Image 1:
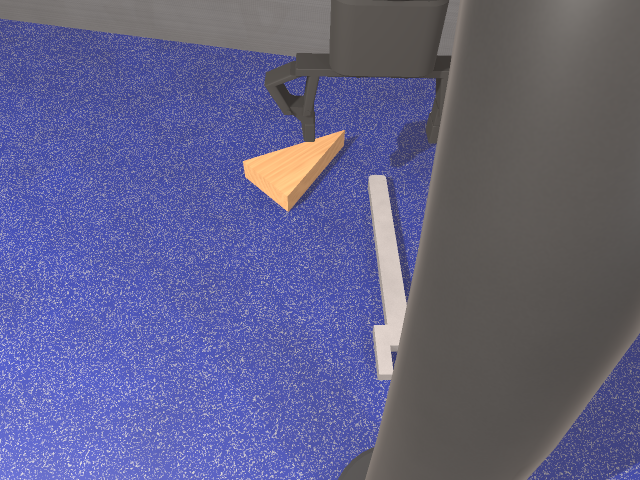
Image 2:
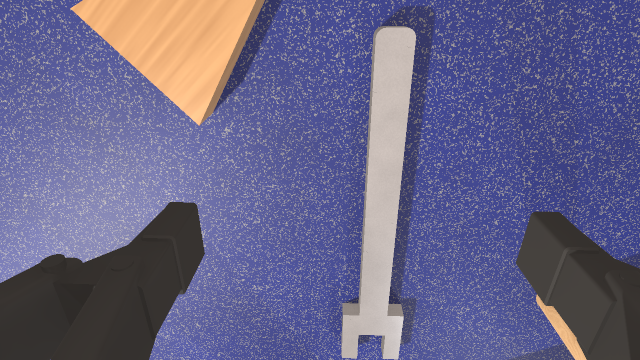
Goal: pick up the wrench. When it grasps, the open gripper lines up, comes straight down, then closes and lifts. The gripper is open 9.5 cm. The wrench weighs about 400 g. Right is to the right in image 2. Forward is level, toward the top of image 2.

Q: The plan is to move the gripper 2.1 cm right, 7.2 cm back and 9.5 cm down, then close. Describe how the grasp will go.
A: It's held firmly, and lifts cleanly.

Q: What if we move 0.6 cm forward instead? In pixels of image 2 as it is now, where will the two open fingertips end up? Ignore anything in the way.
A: [198, 213] and [527, 222]

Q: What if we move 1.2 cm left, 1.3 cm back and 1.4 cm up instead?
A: [150, 293] and [491, 304]

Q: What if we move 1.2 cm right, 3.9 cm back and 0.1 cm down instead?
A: [251, 321] and [526, 330]

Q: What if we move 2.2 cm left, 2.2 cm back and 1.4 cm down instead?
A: [163, 257] and [426, 265]

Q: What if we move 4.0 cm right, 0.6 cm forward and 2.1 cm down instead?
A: [335, 181] and [618, 188]

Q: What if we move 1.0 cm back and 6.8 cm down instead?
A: [250, 166] and [450, 171]

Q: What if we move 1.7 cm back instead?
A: [209, 274] and [508, 283]
